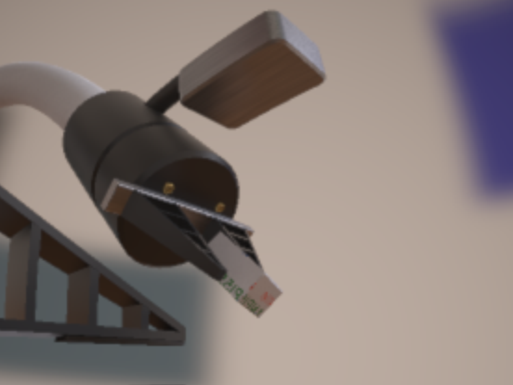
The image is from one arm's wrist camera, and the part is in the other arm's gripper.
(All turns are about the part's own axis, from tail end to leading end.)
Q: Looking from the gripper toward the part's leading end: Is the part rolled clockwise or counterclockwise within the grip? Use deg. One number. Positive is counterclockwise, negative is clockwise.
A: +19
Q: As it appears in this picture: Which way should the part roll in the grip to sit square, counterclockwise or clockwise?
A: Counterclockwise
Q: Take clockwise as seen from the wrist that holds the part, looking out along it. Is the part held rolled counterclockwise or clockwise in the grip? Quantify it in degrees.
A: Counterclockwise, 19°
